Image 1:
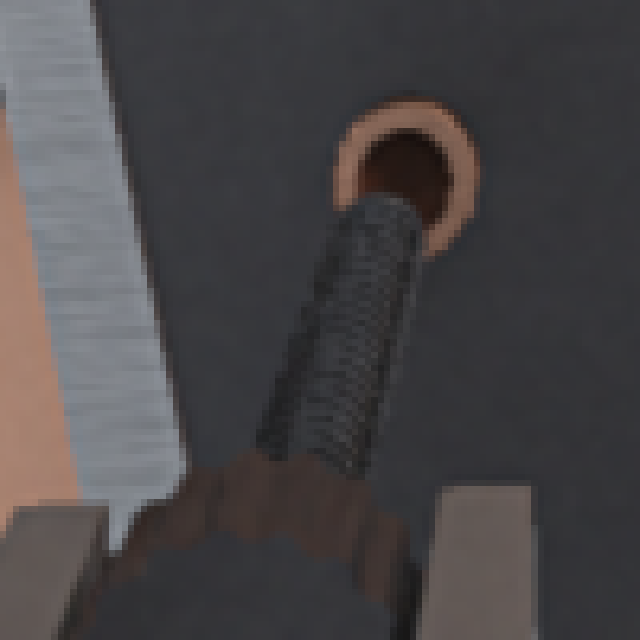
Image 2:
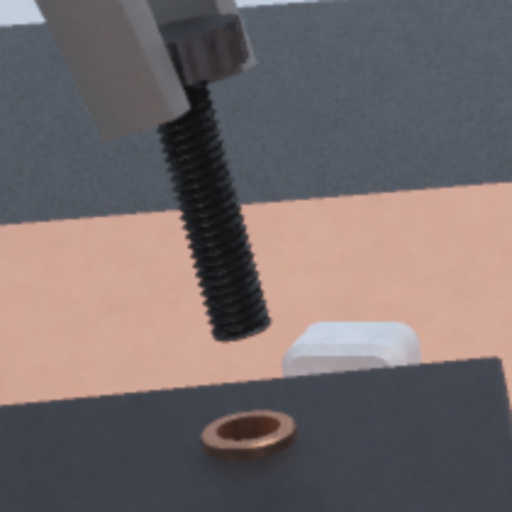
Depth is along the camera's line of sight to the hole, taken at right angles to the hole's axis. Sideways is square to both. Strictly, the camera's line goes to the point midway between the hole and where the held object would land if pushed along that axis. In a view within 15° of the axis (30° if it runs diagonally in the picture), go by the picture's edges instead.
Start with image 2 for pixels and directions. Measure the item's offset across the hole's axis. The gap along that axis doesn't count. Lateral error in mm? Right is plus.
0.8 mm
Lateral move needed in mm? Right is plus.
-0.8 mm
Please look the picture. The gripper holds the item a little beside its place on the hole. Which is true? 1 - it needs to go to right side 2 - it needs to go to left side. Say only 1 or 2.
2
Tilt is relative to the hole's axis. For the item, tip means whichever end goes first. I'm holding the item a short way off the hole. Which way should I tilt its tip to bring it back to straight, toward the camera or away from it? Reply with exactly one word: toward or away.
away
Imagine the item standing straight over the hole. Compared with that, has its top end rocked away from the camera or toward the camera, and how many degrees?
Away from the camera, 2 degrees.
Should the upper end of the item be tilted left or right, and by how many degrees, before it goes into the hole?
Right, 8 degrees
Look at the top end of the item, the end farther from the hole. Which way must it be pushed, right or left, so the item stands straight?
Right
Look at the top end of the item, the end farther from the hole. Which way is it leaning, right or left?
Left
